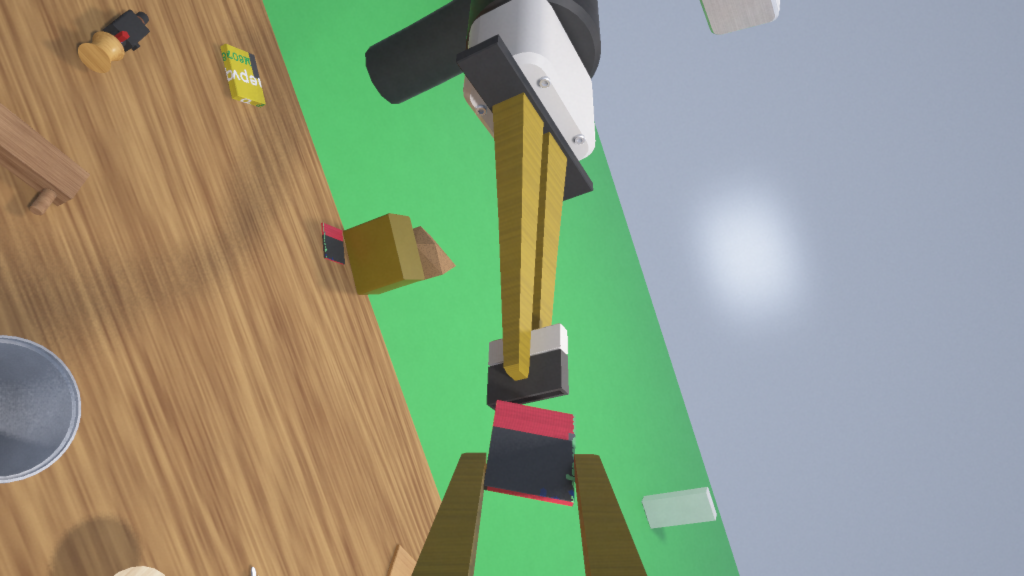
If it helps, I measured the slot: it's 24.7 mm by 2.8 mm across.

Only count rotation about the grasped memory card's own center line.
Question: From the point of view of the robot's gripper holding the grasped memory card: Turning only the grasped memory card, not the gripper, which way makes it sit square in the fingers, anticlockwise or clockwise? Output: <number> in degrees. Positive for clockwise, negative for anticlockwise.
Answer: -10.4
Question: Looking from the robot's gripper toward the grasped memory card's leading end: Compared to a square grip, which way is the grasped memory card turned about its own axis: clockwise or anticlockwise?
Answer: clockwise
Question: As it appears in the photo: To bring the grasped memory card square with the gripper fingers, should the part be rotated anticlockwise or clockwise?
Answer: anticlockwise
